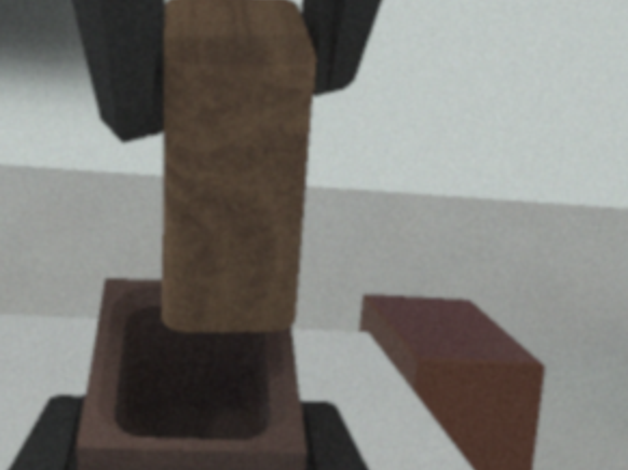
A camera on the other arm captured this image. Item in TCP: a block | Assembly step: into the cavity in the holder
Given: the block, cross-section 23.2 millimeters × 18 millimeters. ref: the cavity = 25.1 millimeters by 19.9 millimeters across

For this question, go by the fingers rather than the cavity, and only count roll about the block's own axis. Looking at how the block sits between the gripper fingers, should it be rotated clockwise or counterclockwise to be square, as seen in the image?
Counterclockwise
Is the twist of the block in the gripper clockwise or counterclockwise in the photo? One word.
clockwise
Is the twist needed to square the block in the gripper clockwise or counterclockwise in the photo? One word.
counterclockwise
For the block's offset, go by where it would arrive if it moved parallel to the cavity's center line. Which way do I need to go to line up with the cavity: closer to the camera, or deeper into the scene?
Closer to the camera.
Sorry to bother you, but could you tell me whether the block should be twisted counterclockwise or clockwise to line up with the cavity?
Clockwise
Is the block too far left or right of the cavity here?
right
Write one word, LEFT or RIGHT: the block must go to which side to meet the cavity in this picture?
LEFT
